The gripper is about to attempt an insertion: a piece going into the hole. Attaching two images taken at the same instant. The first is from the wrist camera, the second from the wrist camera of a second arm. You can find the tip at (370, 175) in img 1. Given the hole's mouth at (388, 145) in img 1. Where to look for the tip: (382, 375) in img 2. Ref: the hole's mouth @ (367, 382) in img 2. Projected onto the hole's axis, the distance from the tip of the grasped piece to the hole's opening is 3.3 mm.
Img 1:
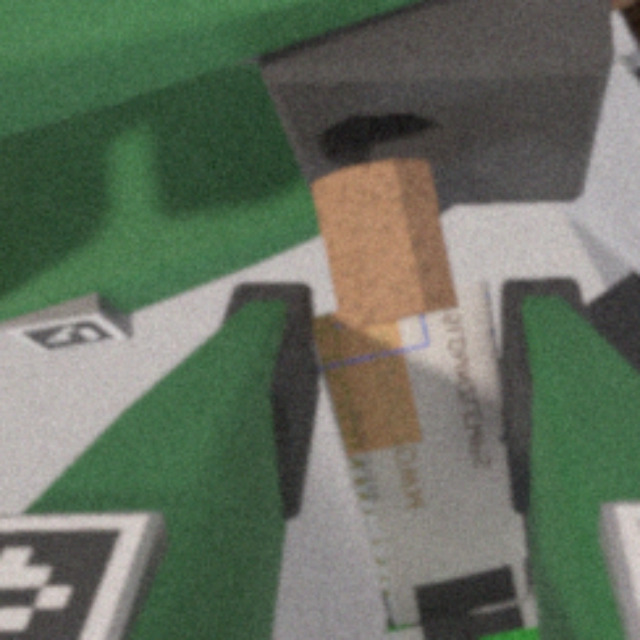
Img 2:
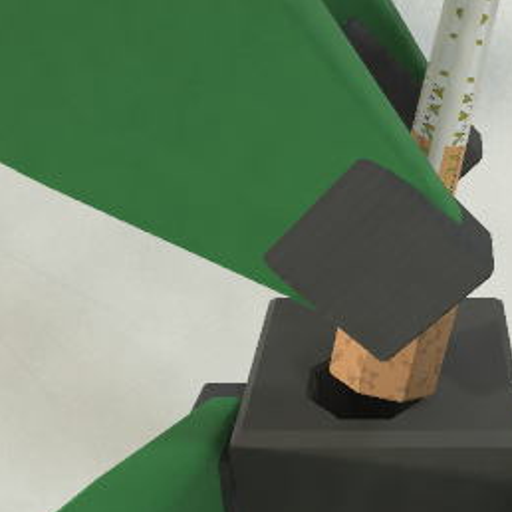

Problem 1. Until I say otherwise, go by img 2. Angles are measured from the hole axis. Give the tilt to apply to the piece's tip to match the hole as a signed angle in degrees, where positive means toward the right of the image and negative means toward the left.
+13.7°
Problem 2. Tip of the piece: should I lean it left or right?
Right.
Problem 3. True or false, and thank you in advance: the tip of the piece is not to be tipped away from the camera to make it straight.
False
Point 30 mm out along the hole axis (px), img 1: (389, 356)
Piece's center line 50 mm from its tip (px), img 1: (444, 528)
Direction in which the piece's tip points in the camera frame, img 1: [-0.21, -0.98, 0.05]
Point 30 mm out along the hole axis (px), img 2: (360, 207)
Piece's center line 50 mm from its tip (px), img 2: (463, 33)
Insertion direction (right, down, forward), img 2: [0.00, 0.80, 0.60]
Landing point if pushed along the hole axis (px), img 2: (382, 392)
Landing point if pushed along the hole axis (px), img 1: (370, 153)
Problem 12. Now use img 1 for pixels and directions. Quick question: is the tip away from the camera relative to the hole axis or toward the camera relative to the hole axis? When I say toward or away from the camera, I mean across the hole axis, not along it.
Away
